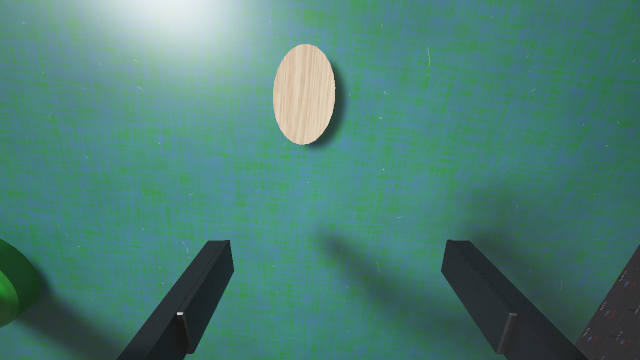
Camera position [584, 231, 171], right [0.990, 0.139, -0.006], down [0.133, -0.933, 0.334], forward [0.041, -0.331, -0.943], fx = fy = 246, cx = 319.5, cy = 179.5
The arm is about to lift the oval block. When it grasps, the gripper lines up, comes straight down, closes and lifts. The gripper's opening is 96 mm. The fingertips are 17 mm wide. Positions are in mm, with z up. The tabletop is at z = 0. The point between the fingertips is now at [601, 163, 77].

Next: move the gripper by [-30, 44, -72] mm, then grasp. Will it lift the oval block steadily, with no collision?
Yes.

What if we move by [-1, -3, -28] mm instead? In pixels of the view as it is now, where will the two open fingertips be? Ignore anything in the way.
[248, 228] and [417, 228]

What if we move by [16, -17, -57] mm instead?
[282, 227] and [419, 227]

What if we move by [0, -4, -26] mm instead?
[248, 232] and [419, 232]
